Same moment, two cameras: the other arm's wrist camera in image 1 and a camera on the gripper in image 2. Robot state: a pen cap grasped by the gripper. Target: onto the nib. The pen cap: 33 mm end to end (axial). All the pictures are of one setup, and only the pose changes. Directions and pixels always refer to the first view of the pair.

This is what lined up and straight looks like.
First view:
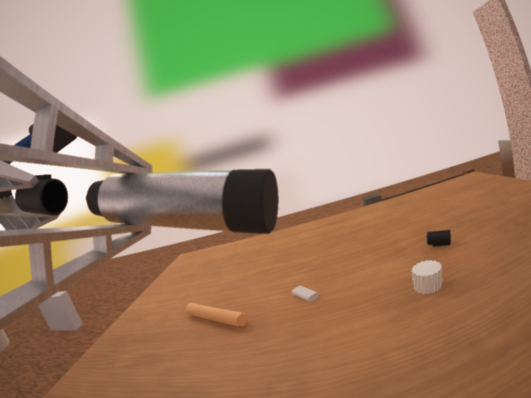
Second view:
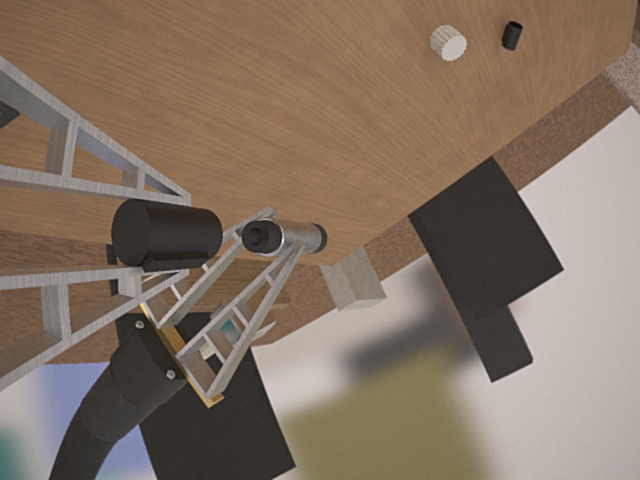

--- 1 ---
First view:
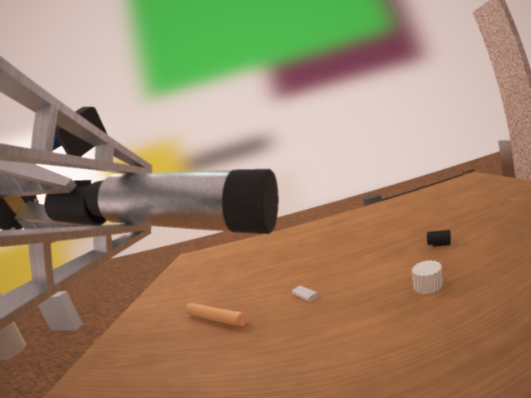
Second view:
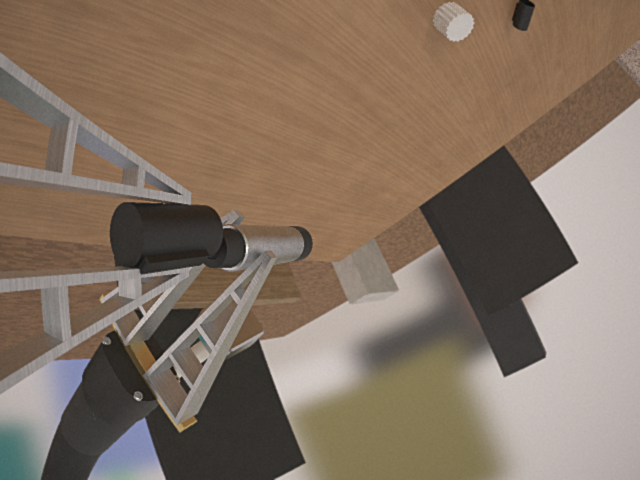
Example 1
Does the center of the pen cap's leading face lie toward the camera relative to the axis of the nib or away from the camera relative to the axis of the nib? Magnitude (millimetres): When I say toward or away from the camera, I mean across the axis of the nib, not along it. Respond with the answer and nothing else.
Away, 6.2 mm
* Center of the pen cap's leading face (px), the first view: (98, 205)
